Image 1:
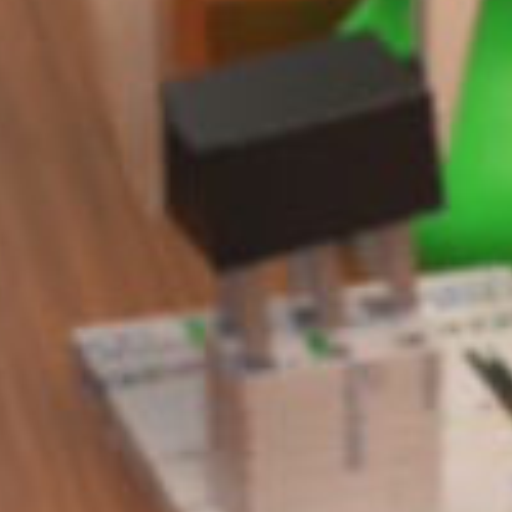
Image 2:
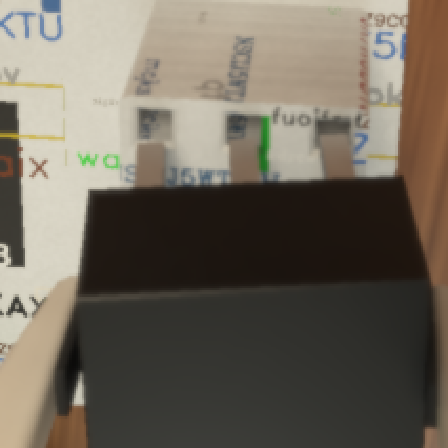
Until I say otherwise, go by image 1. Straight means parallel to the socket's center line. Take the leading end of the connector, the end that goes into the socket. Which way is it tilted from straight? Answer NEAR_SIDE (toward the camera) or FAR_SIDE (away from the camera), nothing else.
FAR_SIDE

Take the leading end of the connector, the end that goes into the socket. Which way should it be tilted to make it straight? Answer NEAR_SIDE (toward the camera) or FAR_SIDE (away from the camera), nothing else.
NEAR_SIDE

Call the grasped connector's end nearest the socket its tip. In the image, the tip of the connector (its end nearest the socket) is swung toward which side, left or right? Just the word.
right

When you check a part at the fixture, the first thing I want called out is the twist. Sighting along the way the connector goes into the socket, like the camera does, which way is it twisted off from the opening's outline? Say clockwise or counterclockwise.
counterclockwise

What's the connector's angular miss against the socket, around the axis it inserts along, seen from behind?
2 degrees counterclockwise

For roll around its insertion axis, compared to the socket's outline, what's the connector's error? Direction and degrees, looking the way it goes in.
Counterclockwise 2°
